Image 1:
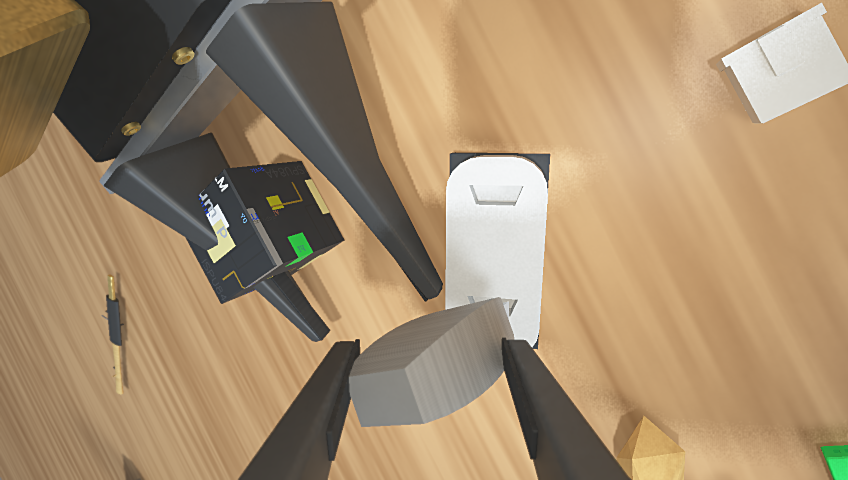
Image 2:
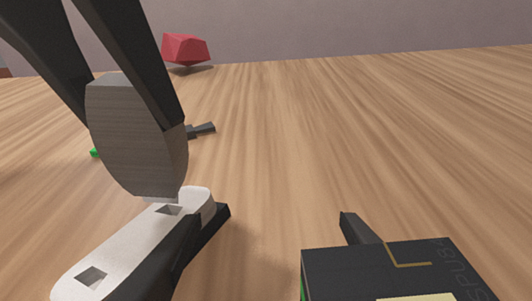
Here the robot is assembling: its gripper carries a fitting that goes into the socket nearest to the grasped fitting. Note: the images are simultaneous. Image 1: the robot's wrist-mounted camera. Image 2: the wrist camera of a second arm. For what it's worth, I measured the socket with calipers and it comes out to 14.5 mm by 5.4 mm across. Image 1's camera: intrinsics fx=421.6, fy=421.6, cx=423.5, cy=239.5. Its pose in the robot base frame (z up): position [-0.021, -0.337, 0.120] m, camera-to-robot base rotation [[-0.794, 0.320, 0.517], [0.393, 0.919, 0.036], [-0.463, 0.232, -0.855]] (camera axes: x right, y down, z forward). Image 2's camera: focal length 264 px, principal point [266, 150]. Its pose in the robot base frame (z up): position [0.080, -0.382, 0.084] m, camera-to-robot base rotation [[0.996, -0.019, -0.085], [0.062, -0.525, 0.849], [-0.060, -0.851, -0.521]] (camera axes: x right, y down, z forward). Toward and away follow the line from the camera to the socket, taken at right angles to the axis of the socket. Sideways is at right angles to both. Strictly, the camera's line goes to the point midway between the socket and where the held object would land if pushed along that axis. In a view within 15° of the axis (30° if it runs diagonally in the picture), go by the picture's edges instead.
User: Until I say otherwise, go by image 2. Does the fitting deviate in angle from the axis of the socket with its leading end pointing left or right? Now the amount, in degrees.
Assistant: left, 6 deg

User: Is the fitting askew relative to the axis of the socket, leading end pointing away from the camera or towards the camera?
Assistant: away

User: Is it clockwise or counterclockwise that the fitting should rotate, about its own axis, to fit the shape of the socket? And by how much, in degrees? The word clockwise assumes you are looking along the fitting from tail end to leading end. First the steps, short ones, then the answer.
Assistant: Across its leading end, its midline runs from [148, 197] to [179, 199]
Matched to the socket, that would run from [152, 192] to [176, 204]
So it's rolled about 24° counterclockwise
So: clockwise, 24 deg
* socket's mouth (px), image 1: [492, 306]
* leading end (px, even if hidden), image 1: [490, 314]
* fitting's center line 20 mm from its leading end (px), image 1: [455, 341]
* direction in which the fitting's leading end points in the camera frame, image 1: [0.54, -0.17, 0.82]
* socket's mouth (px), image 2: [169, 209]
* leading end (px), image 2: [163, 198]
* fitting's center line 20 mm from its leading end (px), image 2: [150, 158]
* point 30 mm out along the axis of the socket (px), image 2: [134, 142]
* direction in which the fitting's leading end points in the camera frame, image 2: [0.01, 0.81, 0.59]
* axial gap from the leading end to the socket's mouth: 5.5 mm
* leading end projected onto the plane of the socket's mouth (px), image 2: [169, 209]
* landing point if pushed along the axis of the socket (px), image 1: [492, 306]
